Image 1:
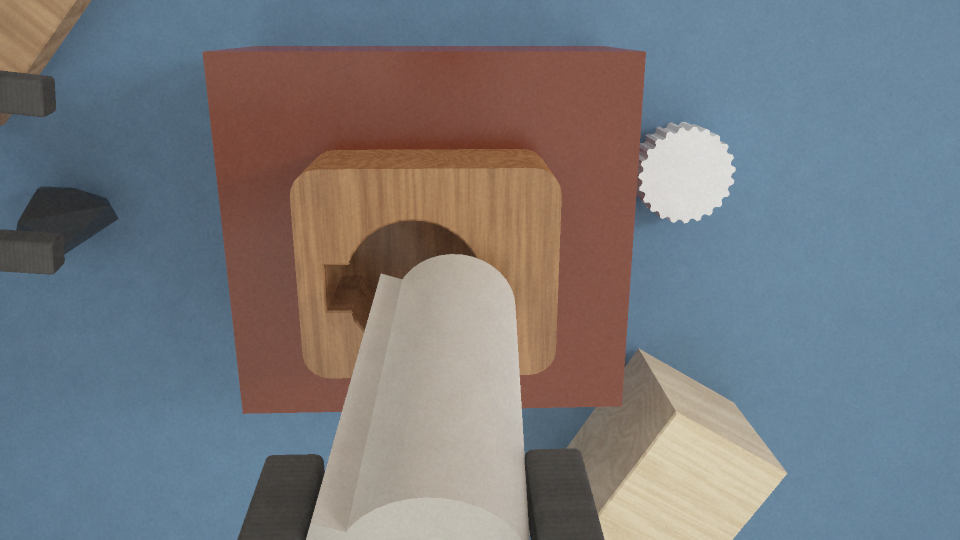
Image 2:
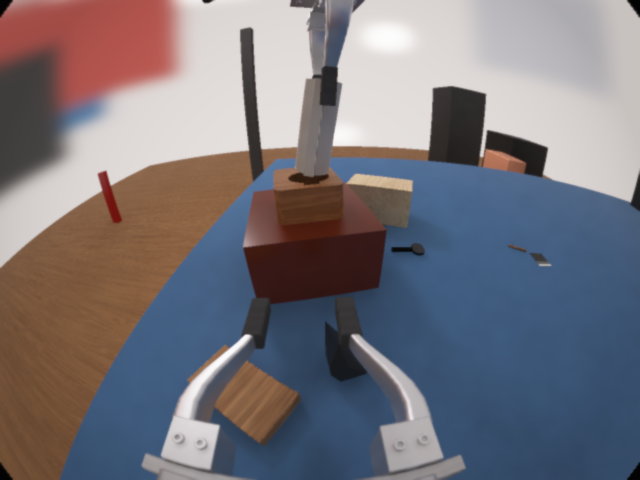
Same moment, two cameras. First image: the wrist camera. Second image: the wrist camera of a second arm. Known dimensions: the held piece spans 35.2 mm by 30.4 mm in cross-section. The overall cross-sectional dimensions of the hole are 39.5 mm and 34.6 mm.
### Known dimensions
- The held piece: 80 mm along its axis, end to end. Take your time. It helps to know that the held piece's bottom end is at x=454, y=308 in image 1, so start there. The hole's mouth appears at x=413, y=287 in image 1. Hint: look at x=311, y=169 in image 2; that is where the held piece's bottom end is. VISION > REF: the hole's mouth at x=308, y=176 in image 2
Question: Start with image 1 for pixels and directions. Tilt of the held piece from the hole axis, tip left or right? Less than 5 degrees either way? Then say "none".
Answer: none
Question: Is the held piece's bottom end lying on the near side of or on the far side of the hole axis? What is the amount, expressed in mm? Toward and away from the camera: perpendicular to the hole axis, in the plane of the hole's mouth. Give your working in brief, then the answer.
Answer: Image 1: tip at x=454, y=308, hole at x=413, y=287
Image 2: tip at x=311, y=169, hole at x=308, y=176
Let g be the gap along the axis, d the offset away from image 1's camera, and s the offset to the right in image 1
s ≈ 10.5 mm
In image 1 it looks 3.9 mm out along the axis: 0.34 g + 0.94 d - 0.08 s = 3.9
In image 2 it looks 6.0 mm out along the axis: 0.96 g + 0.02 d + 0.28 s = 6.0
Solving: g = 3.1 mm, d = 3.9 mm
Final answer: 3.9 mm to the far side
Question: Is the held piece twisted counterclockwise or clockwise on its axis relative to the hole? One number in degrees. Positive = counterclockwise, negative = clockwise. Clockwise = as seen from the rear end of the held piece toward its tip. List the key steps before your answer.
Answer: Across its tip, its midline runs from x=386, y=289 to x=521, y=326
Matched to the hole, that would run from x=384, y=307 to x=525, y=309
So it's rolled about 17° clockwise
Final answer: -17
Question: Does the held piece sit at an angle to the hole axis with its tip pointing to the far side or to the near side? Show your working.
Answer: Tip at x=454, y=308
50 mm back along its center line: x=443, y=441
If it were straight, that would be at x=457, y=405
The difference has a component of 38.0 px to the far side
At about 4.7 px/mm, that's 38.0 / 4.7 = 8.1 mm
Its rear end leans asin(8.1 / 50) = 9° that way, so its tip points to the near side
Final answer: near side
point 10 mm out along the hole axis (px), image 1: x=412, y=301
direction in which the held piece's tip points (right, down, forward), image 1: [0.01, -0.46, 0.89]
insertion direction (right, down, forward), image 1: [-0.04, -0.31, 0.95]
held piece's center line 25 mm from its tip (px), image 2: x=315, y=143
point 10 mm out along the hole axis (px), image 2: x=307, y=165
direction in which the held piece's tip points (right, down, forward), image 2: [-0.13, 0.83, 0.54]
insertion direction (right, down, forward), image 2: [0.03, 0.85, 0.52]
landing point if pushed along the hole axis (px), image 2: x=312, y=173
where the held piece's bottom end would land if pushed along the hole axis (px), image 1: x=454, y=304
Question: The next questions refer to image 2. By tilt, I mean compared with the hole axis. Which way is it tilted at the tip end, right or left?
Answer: left
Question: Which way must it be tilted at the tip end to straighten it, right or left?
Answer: right
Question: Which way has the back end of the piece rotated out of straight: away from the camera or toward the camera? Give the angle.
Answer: Toward the camera, 2°
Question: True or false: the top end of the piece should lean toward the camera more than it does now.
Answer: False
